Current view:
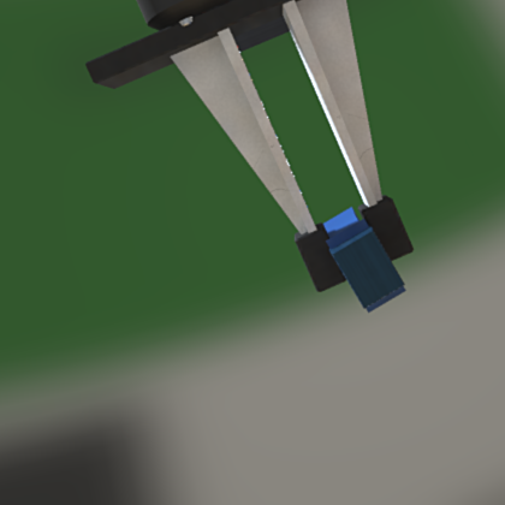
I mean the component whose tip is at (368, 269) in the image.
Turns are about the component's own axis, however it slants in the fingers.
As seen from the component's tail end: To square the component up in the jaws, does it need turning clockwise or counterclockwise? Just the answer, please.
Counterclockwise
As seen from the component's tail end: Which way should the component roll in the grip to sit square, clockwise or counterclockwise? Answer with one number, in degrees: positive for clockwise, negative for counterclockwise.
-7
